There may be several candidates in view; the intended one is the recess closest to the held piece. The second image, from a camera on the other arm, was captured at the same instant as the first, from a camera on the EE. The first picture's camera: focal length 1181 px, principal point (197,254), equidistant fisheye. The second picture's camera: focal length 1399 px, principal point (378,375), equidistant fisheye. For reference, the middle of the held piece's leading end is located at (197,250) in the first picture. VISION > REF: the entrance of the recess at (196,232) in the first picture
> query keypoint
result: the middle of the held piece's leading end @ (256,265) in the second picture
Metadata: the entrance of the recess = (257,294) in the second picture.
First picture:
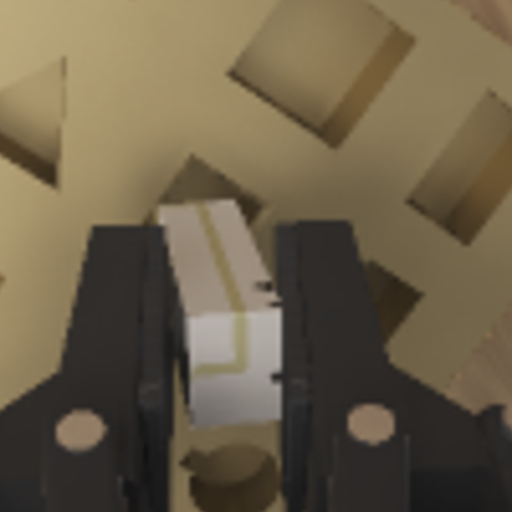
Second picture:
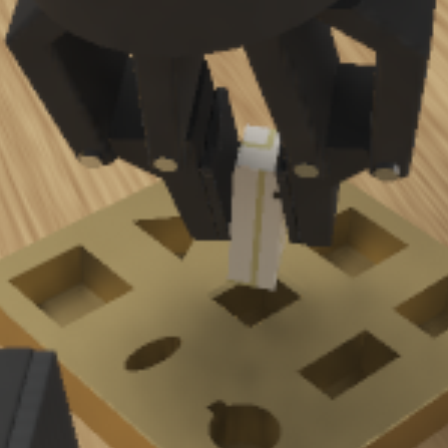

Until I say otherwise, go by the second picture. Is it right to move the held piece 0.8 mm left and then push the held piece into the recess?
Not yet. That move goes the wrong way. Swing the held piece's back end 4 degrees to the far side, pivoting on its leading end. Roll it 38 degrees clockwise, as seen from its back end. Shift the held piece 0.8 mm right. Then push it straight in.
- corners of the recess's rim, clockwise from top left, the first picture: (193,163), (264,210), (199,299), (127,255)
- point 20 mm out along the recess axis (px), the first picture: (215,285)
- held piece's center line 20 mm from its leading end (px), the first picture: (219,318)
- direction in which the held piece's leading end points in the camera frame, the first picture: [-0.13, -0.40, 0.91]
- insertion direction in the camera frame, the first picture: [-0.12, -0.35, 0.93]
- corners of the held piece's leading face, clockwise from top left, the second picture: (238,240), (284,247), (274,290), (227,283)
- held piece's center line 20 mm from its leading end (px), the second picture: (261,196)
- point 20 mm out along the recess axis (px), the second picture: (263,224)
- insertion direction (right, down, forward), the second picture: [-0.12, 0.72, 0.69]
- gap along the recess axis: 8.0 mm
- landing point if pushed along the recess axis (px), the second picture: (254,292)
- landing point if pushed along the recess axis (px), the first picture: (190,231)
